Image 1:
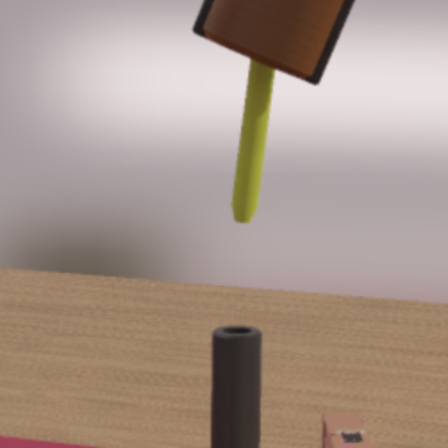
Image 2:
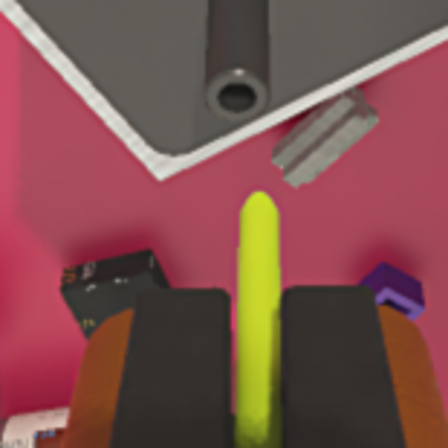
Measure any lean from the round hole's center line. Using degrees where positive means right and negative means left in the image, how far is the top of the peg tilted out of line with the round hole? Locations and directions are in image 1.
6°

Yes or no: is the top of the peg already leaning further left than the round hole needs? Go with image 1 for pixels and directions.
no

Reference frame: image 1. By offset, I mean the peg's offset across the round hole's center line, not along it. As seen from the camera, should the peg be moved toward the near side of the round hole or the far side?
far
